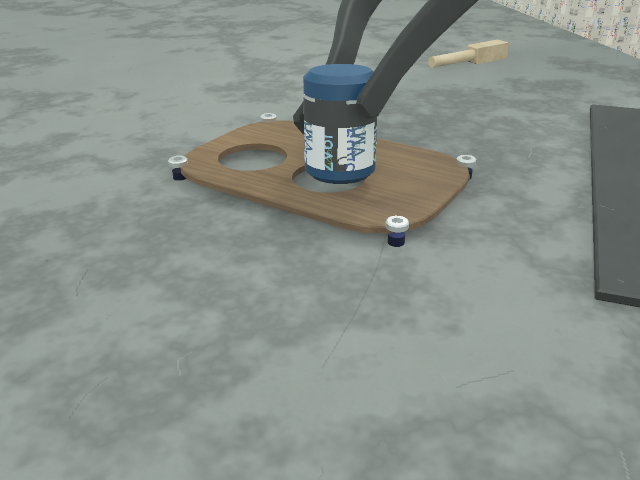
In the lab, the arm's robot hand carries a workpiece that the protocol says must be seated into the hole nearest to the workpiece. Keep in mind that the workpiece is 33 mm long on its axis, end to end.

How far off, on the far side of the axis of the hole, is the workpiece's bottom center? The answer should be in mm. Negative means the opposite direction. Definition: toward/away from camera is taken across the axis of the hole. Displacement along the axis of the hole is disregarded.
-6.7
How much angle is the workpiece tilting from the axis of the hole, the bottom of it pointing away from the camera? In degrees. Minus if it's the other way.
-4
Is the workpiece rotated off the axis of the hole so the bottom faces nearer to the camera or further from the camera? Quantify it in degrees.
nearer, 4°
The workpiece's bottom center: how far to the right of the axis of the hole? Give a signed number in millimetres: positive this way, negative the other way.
3.6
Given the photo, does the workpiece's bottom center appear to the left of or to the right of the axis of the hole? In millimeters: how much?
right, 3.6 mm
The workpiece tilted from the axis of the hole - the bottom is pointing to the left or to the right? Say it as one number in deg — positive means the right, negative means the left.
0
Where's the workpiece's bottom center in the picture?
(340, 173)
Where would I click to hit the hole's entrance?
(329, 176)
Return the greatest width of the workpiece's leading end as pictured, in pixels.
57 px
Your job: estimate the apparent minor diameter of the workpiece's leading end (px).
20 px
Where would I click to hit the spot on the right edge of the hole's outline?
(366, 176)
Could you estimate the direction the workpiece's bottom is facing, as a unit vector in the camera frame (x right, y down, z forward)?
[0.01, 0.89, 0.45]
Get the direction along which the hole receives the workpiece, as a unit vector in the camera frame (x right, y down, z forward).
[0.01, 0.86, 0.51]
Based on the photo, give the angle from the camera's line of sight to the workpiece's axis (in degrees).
70°
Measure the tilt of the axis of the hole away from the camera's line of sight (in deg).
65°
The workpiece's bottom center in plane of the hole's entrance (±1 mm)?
no
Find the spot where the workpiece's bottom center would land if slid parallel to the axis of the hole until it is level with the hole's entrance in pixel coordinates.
(340, 184)
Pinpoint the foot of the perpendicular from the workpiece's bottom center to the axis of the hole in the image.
(328, 165)
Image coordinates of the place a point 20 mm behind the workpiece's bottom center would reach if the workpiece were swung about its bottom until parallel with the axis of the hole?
(340, 113)
